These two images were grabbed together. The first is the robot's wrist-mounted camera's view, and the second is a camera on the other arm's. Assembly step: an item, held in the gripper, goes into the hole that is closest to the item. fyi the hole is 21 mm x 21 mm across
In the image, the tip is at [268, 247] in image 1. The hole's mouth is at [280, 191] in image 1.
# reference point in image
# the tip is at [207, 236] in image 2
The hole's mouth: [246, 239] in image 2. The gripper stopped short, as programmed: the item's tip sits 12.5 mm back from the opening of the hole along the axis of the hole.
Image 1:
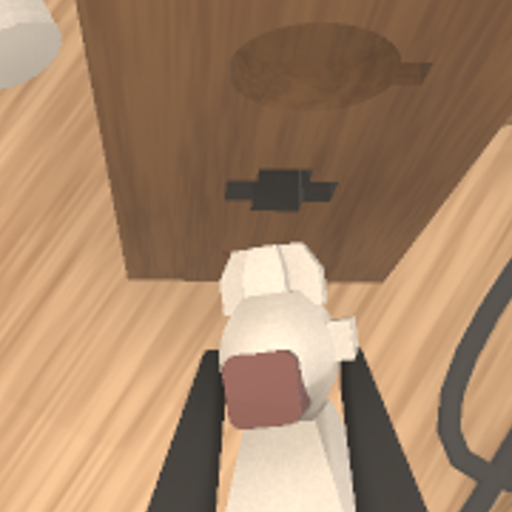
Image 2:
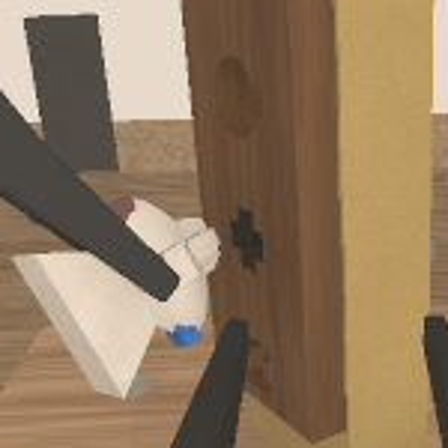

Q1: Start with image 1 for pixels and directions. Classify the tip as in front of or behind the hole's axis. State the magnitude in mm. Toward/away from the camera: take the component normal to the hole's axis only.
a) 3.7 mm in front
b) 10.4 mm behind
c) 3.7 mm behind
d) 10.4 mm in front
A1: a

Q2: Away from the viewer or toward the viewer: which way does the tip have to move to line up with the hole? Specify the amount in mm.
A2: 3.7 mm away

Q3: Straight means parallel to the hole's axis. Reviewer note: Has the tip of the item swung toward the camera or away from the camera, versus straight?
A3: The tip has swung 16.3° toward the camera.

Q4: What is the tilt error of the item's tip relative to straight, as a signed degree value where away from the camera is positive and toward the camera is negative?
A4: -16.3°

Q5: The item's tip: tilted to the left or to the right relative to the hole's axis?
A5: left

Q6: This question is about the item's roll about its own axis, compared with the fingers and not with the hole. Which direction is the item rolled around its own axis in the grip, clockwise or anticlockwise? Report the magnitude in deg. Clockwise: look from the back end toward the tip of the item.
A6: 9.6° anticlockwise

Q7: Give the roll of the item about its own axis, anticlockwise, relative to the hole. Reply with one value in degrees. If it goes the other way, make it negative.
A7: +17.1

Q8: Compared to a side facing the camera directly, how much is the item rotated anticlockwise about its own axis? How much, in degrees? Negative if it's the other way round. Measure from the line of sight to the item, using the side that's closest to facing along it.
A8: +10.1
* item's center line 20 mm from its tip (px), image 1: [282, 354]
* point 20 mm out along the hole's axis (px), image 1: [282, 291]
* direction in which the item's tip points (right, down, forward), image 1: [-0.13, -0.99, -0.06]
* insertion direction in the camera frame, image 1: [-0.01, -0.97, 0.22]
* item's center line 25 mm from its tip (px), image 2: [144, 276]
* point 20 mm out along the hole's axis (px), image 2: [190, 253]
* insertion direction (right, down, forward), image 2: [0.84, -0.26, 0.48]
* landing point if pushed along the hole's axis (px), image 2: [241, 227]
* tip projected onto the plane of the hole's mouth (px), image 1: [267, 184]
